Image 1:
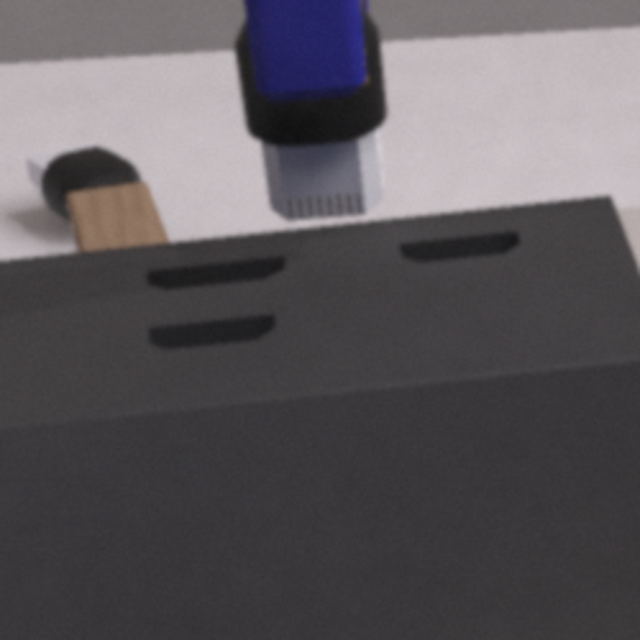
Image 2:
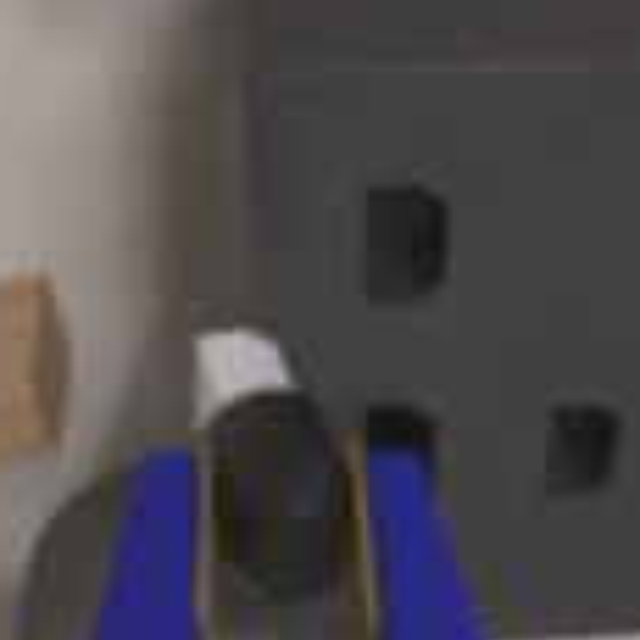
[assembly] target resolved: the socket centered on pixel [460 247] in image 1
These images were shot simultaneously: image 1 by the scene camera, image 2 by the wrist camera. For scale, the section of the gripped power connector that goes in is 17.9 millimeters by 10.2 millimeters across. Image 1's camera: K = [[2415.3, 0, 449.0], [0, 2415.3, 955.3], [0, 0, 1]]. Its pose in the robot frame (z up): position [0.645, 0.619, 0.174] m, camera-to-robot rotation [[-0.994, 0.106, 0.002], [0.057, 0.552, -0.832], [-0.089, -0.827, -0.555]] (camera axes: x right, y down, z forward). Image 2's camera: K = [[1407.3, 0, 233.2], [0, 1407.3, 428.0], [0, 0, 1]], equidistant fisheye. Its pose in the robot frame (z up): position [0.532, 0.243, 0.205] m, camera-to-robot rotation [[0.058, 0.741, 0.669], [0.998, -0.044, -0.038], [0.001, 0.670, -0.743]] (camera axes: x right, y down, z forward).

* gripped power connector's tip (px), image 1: (326, 202)
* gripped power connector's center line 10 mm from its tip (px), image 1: (319, 143)
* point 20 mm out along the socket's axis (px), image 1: (448, 111)
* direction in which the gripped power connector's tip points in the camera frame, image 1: [0.07, 0.68, 0.73]
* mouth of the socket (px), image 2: (406, 245)
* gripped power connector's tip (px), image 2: (235, 384)
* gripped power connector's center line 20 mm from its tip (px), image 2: (273, 486)
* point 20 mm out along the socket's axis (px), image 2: (422, 345)
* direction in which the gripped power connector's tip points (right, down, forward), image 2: [-0.23, -0.64, 0.73]
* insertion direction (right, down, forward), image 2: [0.00, -0.67, 0.74]
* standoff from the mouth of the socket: 2.4 mm
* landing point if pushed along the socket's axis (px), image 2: (234, 373)
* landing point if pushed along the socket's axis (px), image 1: (328, 216)
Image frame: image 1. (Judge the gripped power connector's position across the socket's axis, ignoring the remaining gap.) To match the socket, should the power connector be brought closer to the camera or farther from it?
Closer
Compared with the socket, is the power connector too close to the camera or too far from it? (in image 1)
Too far
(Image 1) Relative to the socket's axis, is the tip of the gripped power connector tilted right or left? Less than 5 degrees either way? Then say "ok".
ok
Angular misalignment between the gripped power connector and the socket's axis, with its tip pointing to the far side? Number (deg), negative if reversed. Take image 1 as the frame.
13
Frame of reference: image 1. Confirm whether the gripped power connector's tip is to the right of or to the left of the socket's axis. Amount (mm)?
19.7 mm left
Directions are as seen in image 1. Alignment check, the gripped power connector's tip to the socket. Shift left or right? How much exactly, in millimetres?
19.7 mm right
